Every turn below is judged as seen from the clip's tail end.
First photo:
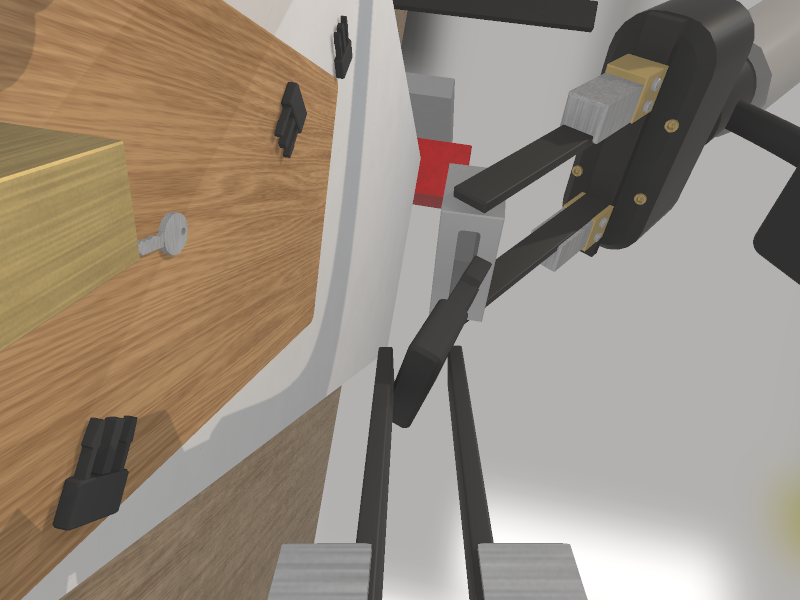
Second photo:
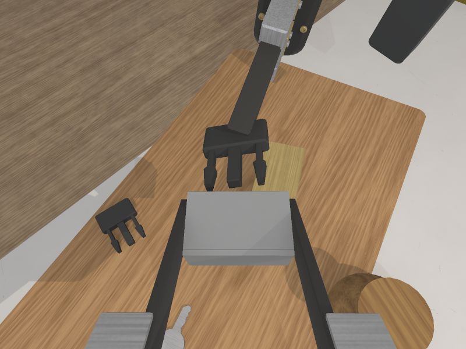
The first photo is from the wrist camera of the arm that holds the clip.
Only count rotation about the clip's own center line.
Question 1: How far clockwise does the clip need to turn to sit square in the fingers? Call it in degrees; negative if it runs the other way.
-17
